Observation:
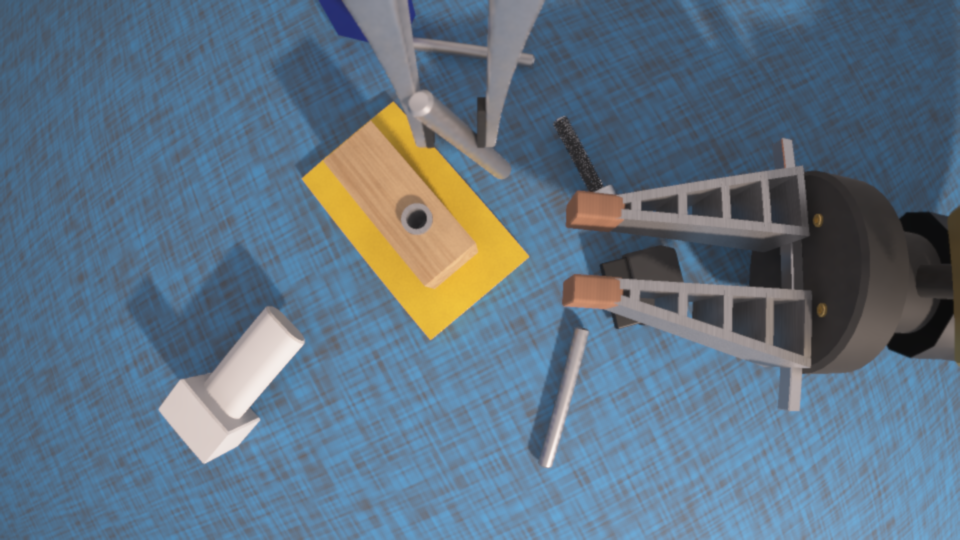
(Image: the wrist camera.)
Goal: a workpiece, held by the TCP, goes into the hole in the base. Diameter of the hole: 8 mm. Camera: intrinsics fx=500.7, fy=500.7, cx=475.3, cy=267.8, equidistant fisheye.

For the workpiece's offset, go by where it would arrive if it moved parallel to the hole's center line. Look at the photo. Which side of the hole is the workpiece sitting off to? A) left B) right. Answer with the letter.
B
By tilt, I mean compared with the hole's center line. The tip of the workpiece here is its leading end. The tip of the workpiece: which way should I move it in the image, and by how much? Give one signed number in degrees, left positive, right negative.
18°
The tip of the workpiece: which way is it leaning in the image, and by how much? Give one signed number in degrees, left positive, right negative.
-18°
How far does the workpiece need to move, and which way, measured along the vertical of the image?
14 mm toward the bottom
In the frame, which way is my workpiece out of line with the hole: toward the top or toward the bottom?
top
